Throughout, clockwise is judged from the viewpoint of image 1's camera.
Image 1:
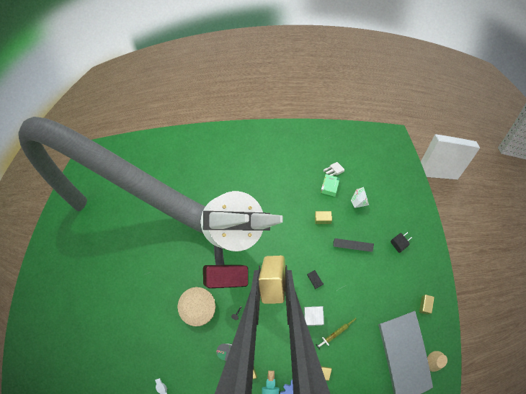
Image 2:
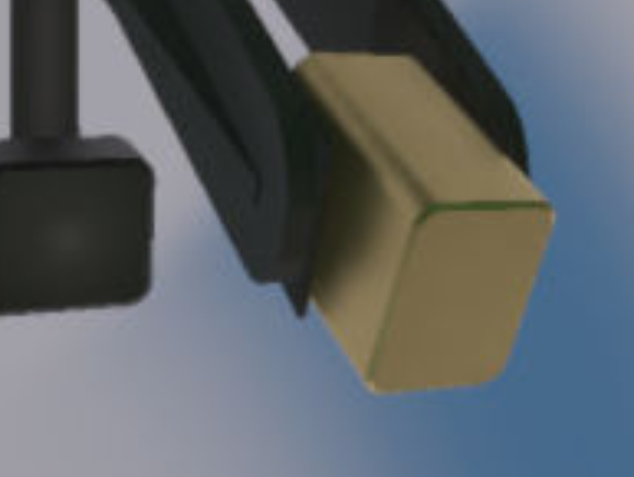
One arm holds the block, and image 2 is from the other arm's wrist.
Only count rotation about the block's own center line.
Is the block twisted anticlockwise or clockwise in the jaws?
Anticlockwise

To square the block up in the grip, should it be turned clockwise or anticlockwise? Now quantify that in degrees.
6 degrees clockwise

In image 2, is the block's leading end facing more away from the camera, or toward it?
Toward
